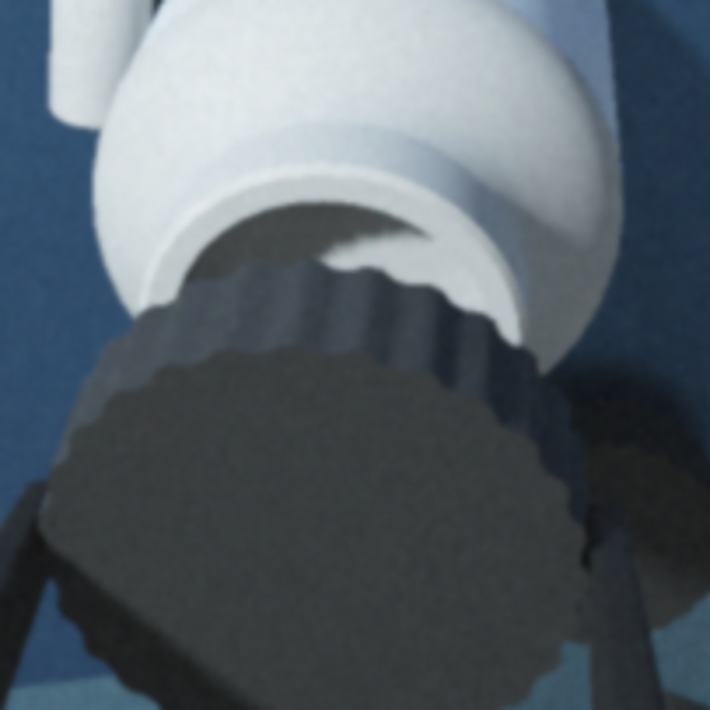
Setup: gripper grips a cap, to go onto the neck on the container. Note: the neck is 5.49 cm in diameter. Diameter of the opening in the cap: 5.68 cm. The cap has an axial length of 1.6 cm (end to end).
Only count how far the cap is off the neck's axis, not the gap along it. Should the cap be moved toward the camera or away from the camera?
away from the camera
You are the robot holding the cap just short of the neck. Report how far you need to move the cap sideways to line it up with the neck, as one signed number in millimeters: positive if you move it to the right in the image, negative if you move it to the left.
-2.5 mm
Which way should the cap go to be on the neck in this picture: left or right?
left
